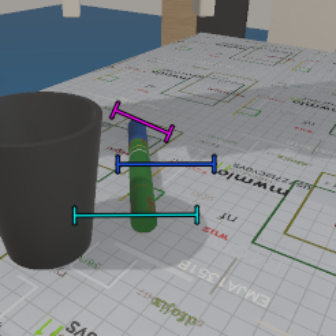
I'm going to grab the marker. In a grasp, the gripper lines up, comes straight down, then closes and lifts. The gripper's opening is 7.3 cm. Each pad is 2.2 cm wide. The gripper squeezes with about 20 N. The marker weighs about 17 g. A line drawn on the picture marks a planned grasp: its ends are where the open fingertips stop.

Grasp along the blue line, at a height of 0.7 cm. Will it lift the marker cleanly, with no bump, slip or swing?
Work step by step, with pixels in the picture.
Open fingertips: [117, 164] and [214, 164]
Way in: clear.
The fingers overlap it by 0.9 cm from their tips.
Width at the pads: 1.6 cm
Once gripped, the pads press on it head-on.
Weight: about 17 g
Center of mass: [139, 164], 0.3 cm horizontally from the middle of where it's gripped
The pads can hold that.
Answer: Yes
